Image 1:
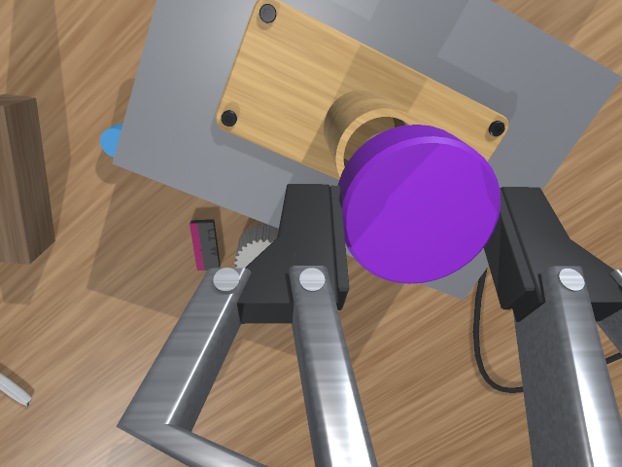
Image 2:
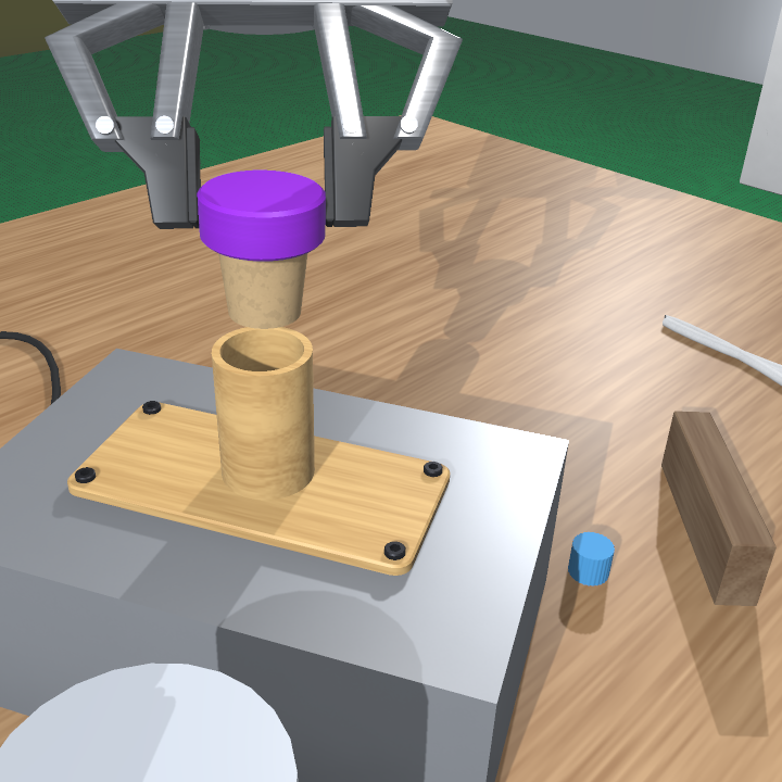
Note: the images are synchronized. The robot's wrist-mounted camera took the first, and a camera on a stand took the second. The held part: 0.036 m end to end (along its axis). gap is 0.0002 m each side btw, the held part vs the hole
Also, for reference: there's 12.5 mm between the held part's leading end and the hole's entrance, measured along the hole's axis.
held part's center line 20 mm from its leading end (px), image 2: [263, 245]
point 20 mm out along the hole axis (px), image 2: [259, 287]
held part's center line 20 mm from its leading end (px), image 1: [404, 191]
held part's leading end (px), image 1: [387, 167]
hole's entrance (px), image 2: [262, 349]
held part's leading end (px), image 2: [264, 311]
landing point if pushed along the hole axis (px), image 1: [378, 155]
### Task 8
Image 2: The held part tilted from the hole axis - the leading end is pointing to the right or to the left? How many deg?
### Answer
1° left
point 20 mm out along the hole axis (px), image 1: [398, 176]
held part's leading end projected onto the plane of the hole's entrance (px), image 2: [266, 350]
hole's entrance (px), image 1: [382, 156]
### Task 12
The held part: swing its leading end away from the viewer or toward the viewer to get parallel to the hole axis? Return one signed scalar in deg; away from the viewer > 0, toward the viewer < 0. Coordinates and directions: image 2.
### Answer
0
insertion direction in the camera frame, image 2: [-0.03, 0.84, 0.54]
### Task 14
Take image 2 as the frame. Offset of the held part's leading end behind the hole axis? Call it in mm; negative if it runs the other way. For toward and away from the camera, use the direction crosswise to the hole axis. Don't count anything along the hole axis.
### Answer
-0.4
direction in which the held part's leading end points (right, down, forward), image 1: [-0.02, -0.44, 0.90]
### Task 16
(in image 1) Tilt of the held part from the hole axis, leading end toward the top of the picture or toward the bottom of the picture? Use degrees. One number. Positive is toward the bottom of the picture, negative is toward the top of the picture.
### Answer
0
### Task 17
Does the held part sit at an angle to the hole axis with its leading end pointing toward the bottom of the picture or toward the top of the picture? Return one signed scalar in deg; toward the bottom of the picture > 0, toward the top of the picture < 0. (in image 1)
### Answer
0
